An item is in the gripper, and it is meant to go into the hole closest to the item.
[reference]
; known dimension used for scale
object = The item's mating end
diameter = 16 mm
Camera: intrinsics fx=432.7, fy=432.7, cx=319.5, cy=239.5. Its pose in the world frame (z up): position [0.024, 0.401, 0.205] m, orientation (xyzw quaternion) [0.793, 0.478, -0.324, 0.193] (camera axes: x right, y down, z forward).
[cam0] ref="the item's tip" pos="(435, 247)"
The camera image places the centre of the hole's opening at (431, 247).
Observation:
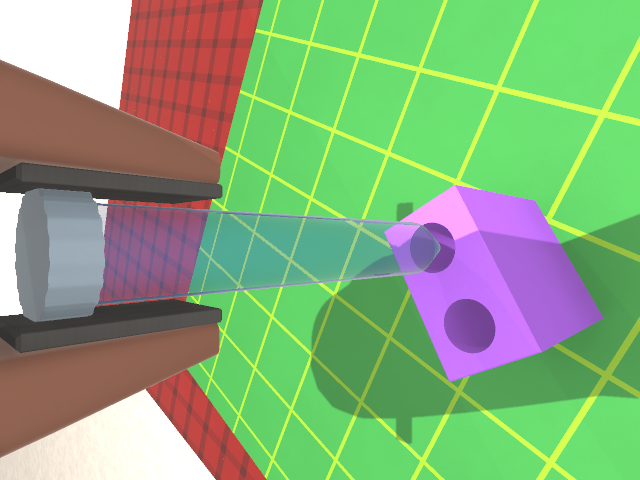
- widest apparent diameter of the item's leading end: 12 px
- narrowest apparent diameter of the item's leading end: 11 px
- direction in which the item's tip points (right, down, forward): [0.70, 0.00, 0.72]
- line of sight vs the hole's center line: 30°
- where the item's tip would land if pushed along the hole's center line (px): (435, 247)
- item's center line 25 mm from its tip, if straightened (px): (391, 248)
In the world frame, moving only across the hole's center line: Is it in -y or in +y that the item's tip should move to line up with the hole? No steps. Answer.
-y
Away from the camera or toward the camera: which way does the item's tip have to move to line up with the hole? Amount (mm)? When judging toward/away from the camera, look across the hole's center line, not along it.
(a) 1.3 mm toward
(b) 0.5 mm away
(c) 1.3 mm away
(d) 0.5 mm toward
c
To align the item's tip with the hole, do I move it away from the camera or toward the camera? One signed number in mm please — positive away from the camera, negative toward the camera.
1.3
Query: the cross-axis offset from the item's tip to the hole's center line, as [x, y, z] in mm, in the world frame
[-0.6, -1.2, 0.0]
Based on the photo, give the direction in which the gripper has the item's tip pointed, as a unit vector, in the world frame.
[0.00, 0.00, -1.00]
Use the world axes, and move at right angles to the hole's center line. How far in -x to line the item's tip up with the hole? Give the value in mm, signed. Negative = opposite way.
0.6
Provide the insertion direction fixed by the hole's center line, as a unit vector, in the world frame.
[0.00, 0.00, -1.00]
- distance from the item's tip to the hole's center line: 1.3 mm
